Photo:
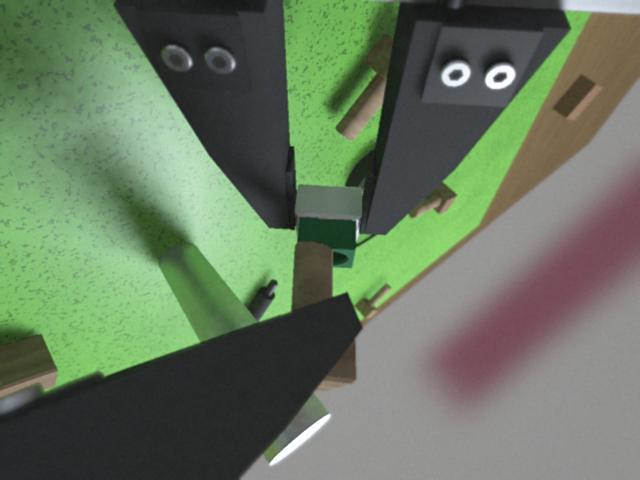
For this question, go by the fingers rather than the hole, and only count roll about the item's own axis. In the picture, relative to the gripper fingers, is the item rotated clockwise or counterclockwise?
It's rotated counterclockwise.
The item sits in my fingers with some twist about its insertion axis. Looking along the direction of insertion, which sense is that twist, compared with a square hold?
Counterclockwise
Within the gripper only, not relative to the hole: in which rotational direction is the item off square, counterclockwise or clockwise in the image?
Counterclockwise
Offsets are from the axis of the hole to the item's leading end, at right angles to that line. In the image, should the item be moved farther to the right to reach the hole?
Yes
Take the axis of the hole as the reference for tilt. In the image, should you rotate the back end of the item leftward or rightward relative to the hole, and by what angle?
Leftward, 2°
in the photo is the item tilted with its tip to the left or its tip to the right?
left
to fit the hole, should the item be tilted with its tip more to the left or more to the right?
right
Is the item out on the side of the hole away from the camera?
No
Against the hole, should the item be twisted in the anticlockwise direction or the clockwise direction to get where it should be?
anticlockwise
